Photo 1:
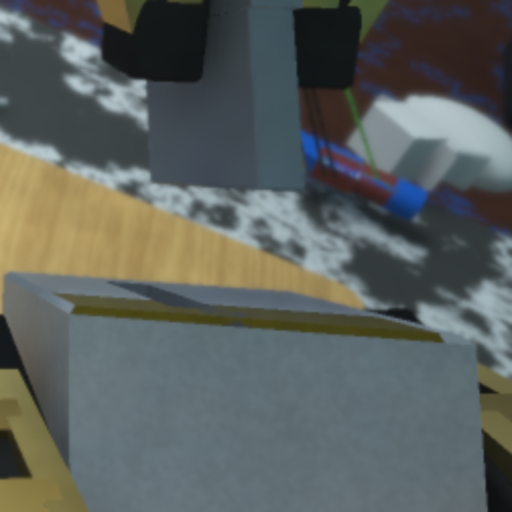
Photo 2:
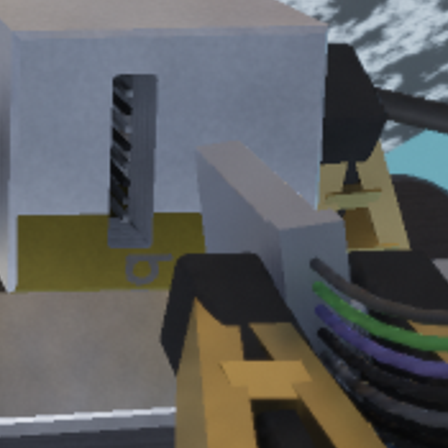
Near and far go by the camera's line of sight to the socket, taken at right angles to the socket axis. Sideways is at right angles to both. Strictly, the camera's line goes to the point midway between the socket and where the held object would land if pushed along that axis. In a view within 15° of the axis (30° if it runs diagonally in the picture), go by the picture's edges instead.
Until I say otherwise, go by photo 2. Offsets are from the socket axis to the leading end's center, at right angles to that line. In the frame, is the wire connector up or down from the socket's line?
It's down from the line in the frame.
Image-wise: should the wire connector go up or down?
Up
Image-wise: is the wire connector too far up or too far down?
Too far down
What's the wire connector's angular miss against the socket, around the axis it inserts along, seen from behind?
9 degrees counterclockwise
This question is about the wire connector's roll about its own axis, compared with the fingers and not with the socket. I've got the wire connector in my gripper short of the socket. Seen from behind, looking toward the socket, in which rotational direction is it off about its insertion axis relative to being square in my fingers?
Counter-clockwise
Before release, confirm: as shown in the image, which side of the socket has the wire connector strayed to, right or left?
Right
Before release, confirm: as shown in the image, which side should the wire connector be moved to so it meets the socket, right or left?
Left
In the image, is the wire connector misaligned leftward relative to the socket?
No
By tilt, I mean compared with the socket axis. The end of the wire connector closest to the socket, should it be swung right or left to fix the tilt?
It should be swung left.
